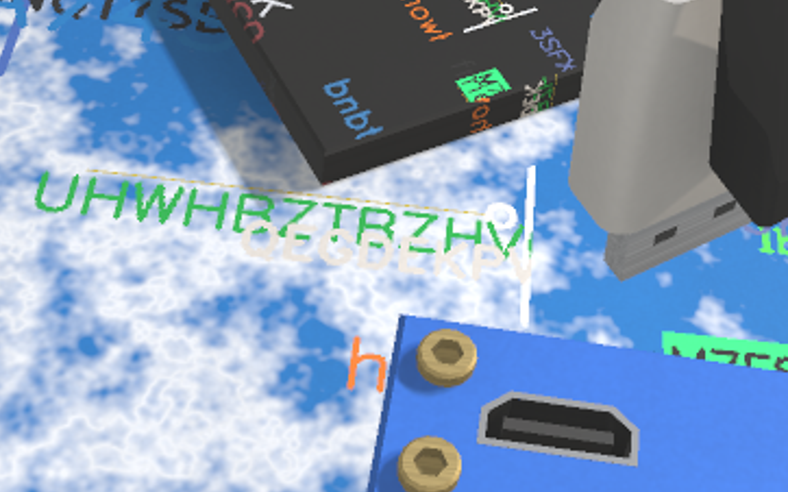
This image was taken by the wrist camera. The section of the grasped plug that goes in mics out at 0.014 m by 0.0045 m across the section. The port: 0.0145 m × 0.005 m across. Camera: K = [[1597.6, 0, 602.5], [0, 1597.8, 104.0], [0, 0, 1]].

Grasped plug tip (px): x=673, y=234
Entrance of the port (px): x=559, y=426
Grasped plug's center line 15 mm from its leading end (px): x=699, y=118
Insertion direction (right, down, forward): [-0.17, 0.67, 0.72]
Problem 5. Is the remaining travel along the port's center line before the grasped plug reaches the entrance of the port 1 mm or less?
No
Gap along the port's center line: 0.0304 m
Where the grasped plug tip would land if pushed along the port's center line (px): x=613, y=420
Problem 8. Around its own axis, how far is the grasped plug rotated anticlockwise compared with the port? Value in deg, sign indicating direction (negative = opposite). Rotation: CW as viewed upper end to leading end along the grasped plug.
36
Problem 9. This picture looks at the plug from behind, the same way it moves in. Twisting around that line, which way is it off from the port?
Counterclockwise.
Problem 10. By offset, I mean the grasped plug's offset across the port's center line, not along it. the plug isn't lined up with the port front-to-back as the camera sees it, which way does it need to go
forward, toward the camera
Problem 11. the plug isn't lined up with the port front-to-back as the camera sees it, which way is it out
back, away from the camera
